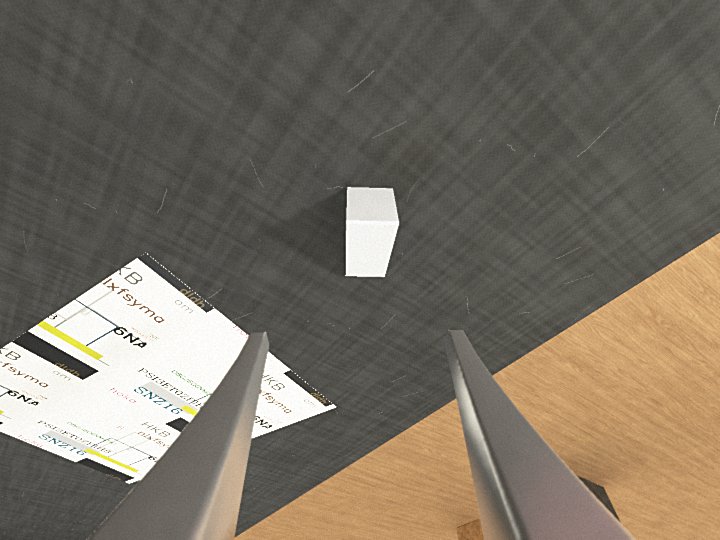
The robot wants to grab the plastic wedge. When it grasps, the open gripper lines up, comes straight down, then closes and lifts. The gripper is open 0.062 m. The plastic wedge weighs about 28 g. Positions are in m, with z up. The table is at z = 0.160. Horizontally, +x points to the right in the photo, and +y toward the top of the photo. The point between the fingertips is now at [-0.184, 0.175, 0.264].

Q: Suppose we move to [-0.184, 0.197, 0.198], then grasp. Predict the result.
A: The fingers miss it, and close on air.

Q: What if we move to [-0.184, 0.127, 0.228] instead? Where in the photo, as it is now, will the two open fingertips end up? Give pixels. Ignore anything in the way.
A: [296, 346] and [419, 345]

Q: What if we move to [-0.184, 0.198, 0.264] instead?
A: [257, 288] and [458, 286]
